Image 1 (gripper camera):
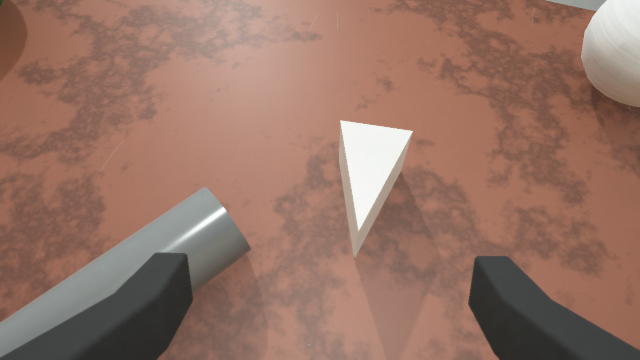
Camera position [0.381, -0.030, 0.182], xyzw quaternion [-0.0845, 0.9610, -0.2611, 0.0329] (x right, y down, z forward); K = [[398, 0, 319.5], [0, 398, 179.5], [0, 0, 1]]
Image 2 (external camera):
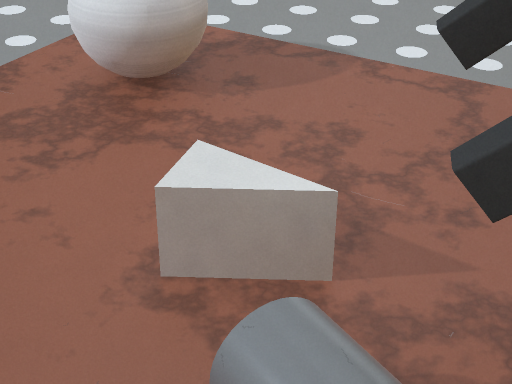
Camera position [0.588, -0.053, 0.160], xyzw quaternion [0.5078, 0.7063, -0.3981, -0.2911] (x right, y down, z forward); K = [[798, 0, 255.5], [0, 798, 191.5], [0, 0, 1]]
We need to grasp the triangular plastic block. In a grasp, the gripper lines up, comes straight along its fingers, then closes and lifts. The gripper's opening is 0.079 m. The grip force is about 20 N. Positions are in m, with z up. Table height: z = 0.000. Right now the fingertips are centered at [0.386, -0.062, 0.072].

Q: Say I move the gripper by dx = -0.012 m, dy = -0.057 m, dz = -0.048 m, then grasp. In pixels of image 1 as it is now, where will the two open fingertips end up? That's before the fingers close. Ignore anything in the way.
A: [288, 192] and [464, 193]

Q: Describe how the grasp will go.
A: It's held firmly, and lifts cleanly.
